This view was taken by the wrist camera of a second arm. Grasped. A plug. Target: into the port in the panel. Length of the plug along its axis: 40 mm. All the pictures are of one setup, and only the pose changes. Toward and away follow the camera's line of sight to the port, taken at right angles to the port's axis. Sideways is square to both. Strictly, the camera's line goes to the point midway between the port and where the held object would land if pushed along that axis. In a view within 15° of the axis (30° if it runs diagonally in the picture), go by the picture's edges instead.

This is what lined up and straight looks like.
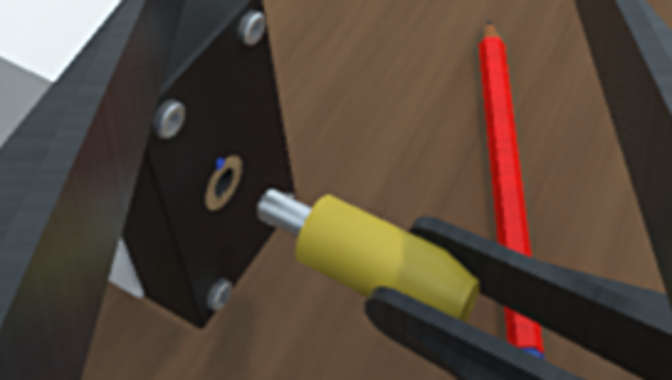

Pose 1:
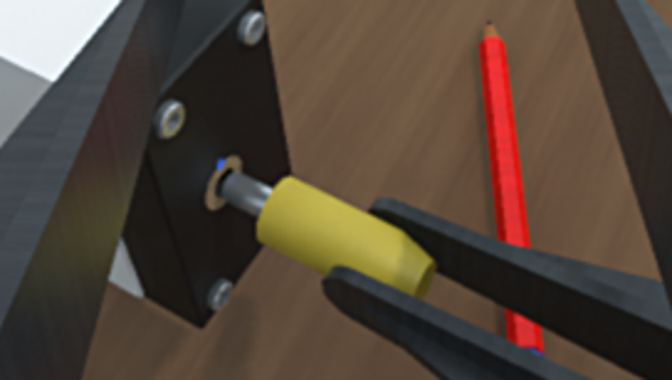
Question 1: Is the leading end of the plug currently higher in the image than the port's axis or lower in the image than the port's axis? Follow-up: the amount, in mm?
0.0 mm
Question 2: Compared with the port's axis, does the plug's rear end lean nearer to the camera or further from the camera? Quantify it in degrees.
0°
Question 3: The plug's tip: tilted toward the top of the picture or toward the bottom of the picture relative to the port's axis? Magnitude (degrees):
0°
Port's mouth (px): [223, 182]
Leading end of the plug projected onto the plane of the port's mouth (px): [223, 182]

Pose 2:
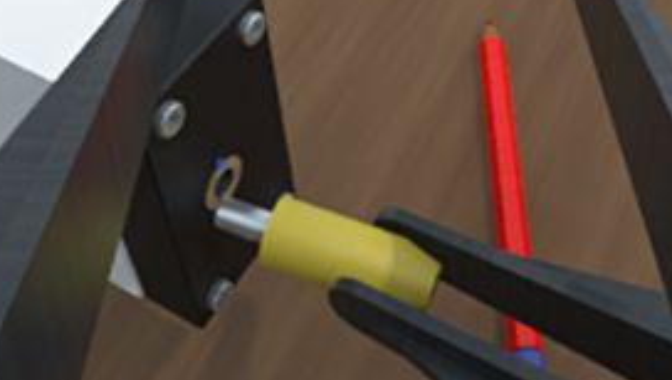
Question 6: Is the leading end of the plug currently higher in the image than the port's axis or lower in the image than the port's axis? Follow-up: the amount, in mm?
Lower, 4.7 mm
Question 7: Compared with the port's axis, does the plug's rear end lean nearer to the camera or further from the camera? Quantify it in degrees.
Further, 8°
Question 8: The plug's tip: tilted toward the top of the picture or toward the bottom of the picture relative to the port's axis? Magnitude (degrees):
Down, 7°
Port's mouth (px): [223, 182]
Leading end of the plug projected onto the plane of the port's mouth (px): [209, 205]

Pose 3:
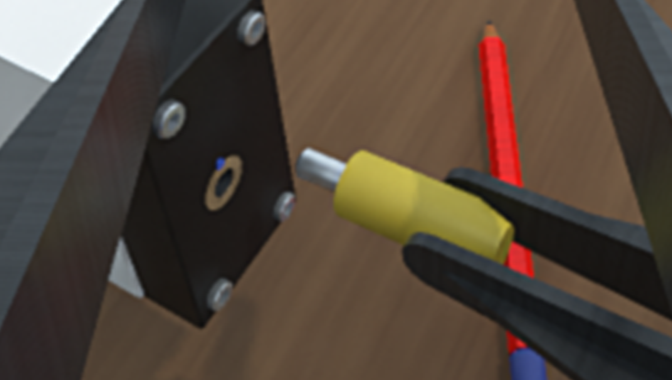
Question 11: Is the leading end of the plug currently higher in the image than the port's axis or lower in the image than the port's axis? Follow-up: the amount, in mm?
Higher, 9.2 mm
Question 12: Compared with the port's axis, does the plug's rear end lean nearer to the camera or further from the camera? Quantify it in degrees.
Nearer, 3°
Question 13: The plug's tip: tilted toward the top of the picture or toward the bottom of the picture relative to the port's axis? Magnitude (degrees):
Down, 2°
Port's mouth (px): [223, 182]
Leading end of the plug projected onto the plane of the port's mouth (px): [256, 140]

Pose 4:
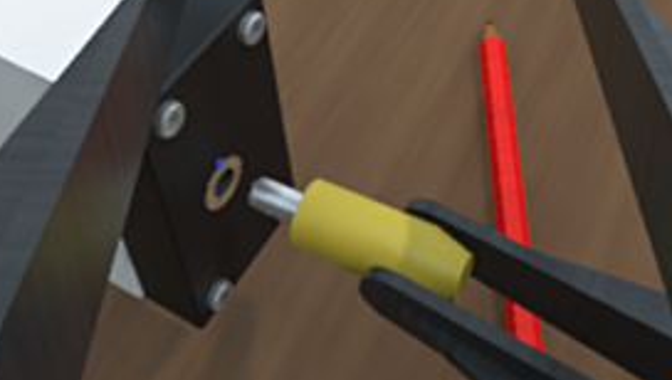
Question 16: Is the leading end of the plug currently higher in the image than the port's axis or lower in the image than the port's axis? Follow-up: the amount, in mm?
Higher, 1.1 mm
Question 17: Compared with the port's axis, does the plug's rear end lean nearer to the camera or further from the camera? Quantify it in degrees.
Further, 2°
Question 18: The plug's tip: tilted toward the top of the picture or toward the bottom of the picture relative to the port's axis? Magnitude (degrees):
Down, 3°
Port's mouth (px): [223, 182]
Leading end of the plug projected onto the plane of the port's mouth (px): [225, 176]

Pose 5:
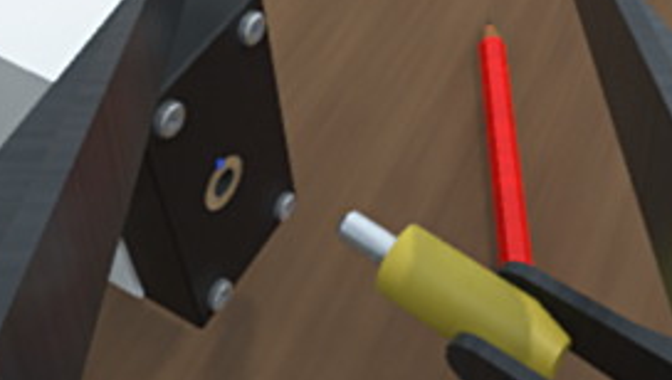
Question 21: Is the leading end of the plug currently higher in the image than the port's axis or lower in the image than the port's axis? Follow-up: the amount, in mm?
Higher, 2.9 mm
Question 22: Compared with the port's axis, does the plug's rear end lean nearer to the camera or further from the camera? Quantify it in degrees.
Nearer, 1°
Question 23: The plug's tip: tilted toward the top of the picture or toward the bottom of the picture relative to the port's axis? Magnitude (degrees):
Up, 6°
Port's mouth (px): [223, 182]
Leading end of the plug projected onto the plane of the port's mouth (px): [224, 164]

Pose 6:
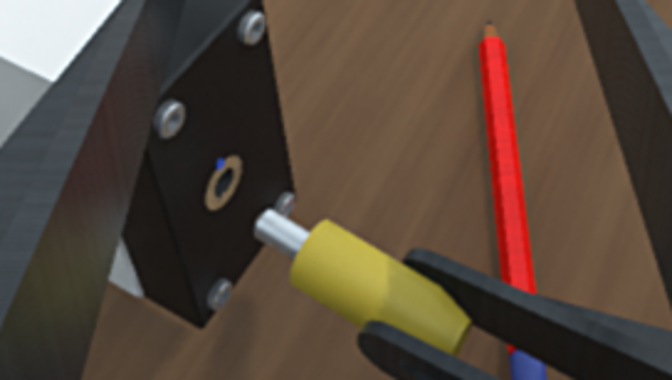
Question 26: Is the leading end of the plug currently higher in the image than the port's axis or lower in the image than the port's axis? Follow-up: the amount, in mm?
Lower, 3.1 mm
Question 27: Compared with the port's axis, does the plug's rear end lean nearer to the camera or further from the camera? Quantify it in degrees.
Further, 2°
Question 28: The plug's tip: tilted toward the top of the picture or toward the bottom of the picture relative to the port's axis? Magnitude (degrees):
Up, 4°
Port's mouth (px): [223, 182]
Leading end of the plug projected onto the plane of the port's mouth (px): [217, 199]
